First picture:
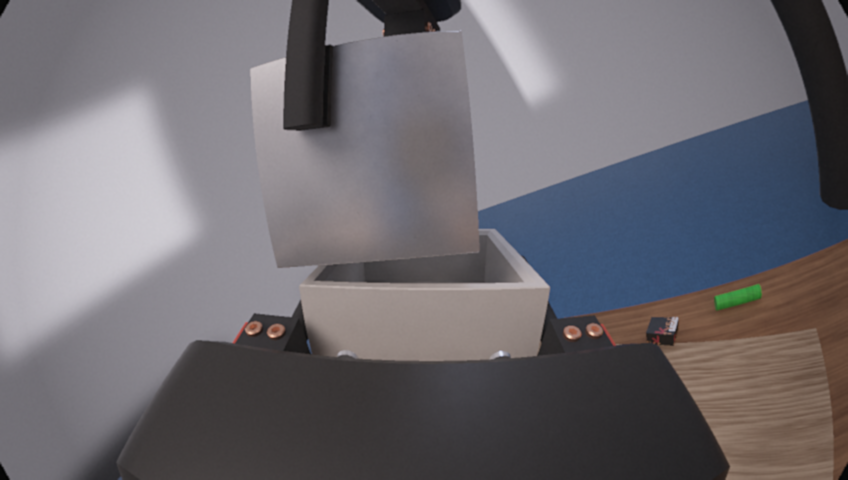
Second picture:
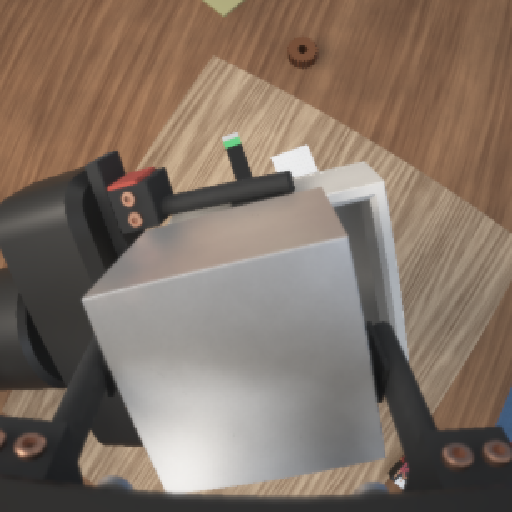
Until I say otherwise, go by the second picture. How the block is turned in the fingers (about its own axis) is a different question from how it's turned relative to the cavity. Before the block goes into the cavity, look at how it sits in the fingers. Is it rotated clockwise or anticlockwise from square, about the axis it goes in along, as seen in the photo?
It's rotated anticlockwise from square.

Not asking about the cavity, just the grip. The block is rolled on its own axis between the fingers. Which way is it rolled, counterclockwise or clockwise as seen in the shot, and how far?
Counterclockwise, 16.0°

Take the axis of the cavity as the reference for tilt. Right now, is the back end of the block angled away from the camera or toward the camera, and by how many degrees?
Toward the camera, 5.2 degrees

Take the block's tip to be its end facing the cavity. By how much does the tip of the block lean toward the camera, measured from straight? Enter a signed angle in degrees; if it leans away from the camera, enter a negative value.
-5.2°

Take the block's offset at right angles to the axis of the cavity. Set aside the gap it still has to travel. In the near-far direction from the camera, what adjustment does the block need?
Move it farther from the camera.

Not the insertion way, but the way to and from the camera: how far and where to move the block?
12.3 mm farther from the camera

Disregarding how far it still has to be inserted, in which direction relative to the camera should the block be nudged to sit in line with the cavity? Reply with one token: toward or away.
away

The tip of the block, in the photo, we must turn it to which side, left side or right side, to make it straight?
left

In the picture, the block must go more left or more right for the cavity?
More right
